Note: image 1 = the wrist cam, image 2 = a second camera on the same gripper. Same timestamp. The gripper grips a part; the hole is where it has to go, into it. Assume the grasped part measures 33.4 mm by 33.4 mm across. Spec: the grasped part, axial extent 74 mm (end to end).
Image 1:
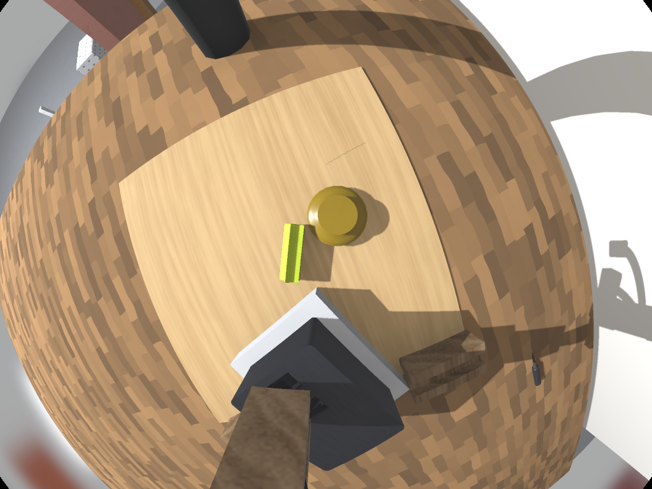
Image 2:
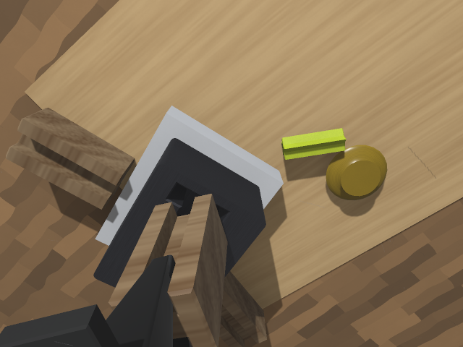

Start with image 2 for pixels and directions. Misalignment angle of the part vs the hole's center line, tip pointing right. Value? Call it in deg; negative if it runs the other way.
2
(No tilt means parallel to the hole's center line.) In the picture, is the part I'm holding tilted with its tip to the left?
No
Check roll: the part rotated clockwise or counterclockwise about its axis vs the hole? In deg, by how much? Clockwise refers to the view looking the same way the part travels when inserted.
43° clockwise
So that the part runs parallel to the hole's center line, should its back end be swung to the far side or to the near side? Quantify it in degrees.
2° to the near side
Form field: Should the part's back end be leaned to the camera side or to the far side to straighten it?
The back end should be leaned 2° to the camera side.
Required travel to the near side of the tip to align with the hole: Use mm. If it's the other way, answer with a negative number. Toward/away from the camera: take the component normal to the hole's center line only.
-3.9
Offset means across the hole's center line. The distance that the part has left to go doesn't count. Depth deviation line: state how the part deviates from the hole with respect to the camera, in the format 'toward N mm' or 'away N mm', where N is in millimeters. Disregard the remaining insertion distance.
toward 3.9 mm
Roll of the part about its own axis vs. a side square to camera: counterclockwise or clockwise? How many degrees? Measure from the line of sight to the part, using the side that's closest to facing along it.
30° counterclockwise
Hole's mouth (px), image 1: (288,405)
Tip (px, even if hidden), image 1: (282,407)
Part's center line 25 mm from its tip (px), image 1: (276,437)
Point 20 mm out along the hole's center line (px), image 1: (283,425)
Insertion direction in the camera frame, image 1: [0.00, -0.05, 1.00]
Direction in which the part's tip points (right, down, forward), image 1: [-0.01, -0.10, 1.00]
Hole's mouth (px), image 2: (188,220)
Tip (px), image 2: (192,223)
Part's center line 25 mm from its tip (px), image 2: (185,249)
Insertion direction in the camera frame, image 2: [0.00, -0.41, 0.91]
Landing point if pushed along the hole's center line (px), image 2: (193,215)
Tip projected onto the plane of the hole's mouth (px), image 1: (284,400)
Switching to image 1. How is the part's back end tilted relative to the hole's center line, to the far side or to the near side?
Far side
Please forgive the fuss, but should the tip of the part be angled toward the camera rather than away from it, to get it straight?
No
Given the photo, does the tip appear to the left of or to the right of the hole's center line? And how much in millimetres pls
3.1 mm left
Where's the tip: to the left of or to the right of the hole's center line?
Left
